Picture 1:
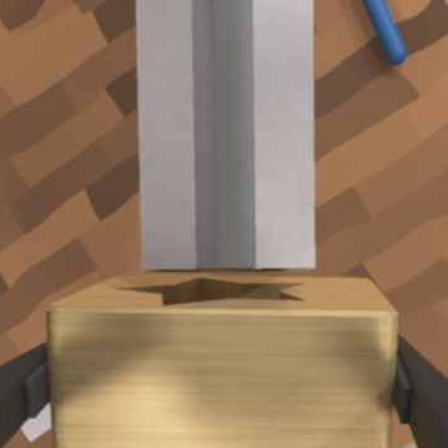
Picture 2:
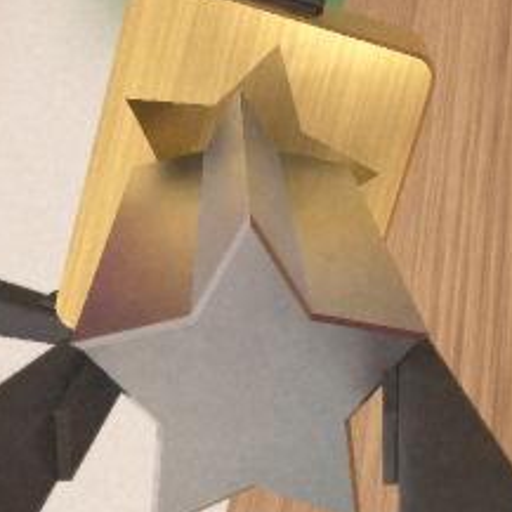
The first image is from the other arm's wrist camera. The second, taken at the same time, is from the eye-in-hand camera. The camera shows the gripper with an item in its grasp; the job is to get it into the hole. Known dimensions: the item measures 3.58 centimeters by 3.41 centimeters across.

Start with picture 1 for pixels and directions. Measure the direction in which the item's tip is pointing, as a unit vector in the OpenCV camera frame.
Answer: [0.01, 1.00, 0.06]
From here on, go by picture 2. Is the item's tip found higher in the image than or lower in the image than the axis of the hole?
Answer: lower
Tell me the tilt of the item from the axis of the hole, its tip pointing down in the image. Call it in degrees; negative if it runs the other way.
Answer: -1
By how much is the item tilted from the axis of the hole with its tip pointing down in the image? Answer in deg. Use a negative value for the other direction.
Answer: -1
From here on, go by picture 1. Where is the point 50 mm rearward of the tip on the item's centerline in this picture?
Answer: (228, 33)
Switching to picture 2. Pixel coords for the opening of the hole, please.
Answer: (242, 177)
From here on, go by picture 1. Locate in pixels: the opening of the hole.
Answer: (217, 289)
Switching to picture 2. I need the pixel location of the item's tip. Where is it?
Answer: (241, 198)
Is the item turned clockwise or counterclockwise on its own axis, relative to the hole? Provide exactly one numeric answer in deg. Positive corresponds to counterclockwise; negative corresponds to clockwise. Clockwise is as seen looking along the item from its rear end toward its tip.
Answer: 16
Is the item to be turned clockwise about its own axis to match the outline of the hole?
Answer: yes
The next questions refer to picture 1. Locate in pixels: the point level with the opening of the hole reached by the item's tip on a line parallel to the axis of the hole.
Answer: (231, 289)
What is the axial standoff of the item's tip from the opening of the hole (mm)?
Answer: 3.7 mm
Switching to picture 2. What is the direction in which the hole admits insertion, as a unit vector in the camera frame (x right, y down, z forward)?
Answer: [0.00, -0.29, 0.96]
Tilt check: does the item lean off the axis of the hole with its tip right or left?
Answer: left
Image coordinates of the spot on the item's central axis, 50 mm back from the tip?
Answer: (246, 278)
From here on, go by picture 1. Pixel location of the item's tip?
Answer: (231, 272)
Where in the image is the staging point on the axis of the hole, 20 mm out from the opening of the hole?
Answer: (217, 194)
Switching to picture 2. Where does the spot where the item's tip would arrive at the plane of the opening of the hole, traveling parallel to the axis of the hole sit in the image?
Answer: (244, 194)
